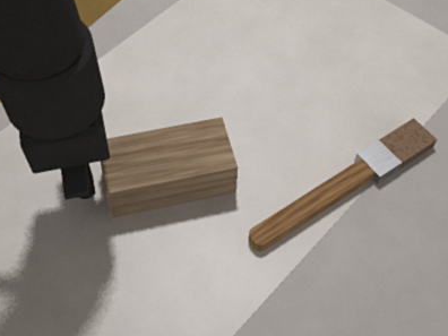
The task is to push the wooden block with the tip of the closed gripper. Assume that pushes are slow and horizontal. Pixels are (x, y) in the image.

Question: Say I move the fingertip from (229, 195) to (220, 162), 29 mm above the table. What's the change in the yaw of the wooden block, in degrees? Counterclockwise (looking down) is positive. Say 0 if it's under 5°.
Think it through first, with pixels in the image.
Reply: In the image, it goes mostly up.
The center of mass is at (167, 166). Projected to the push's height, it's at (167, 160).
The push's line passes right of the center of mass.
Pushing up, right of the center of mass, turns it counterclockwise.
Answer: 20
